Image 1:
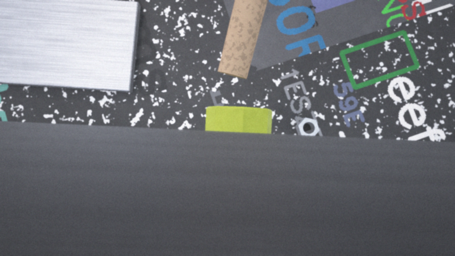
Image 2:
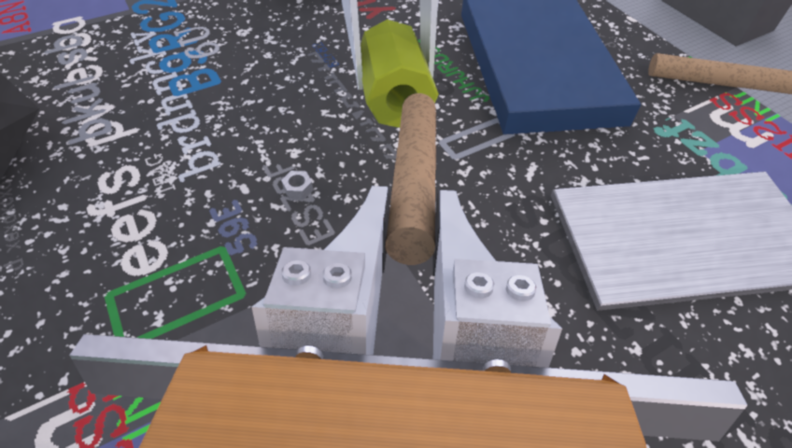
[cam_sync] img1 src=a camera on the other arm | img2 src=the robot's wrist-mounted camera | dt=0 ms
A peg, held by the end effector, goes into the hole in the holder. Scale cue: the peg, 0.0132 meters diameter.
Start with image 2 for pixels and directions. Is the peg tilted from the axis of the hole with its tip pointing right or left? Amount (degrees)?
right, 9 degrees
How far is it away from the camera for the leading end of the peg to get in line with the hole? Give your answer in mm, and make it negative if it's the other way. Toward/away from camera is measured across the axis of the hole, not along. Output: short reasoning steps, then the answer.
Image 2: tip at [419, 109], hole at [402, 98]
Image 1: tip at [232, 75], hole at [240, 108]
Let g be the gap along the axis, d the offset away from image 2's camera, and s the offset to the right in image 2
s ≈ 5.4 mm
In image 2 it looks 5.7 mm out along the axis: 0.55 g + 0.84 d - 0.02 s = 5.7
In image 1 it looks 14.4 mm out along the axis: 1.0 g - 0.04 d + 0.01 s = 14.4
Solving: g = 14.2 mm, d = -2.4 mm
=> 2.4
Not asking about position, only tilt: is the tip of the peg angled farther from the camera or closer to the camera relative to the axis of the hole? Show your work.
Tip at [419, 109]
50 mm back along its center line: [414, 176]
If it were straight, that would be at [445, 193]
The difference has a component of 21.5 px closer to the camera
At about 2.24 px/mm, that's 21.5 / 2.24 = 9.6 mm
Its rear end leans asin(9.6 / 50) = 11° that way, so its tip points farther from the camera
=> farther
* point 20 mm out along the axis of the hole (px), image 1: [242, 64]
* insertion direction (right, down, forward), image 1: [-0.05, 1.00, 0.05]
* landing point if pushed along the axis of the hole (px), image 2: [413, 90]
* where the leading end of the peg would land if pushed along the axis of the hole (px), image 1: [230, 107]
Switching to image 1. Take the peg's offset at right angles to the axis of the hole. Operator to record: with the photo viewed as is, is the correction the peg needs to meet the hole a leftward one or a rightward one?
Rightward
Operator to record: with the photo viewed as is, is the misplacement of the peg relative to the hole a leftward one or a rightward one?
Leftward
